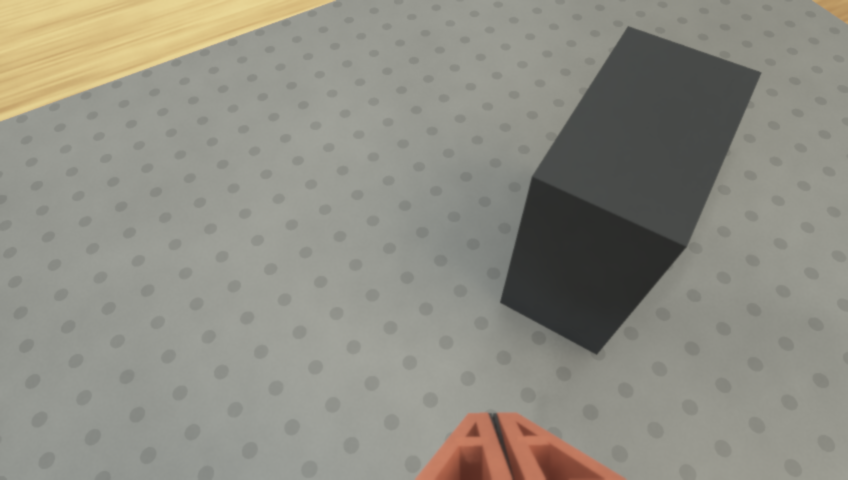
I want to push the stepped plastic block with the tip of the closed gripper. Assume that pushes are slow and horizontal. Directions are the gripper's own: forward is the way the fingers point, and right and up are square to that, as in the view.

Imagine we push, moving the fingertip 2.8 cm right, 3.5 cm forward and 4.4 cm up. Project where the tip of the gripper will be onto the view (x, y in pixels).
[594, 198]

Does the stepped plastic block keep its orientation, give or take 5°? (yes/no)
yes

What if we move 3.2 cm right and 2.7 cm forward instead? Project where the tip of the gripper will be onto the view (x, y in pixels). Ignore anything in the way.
[619, 391]

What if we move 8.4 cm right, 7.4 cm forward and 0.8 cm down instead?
[731, 349]

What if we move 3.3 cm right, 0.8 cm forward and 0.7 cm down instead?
[658, 466]

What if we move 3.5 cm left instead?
[296, 462]

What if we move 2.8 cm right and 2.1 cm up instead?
[654, 346]
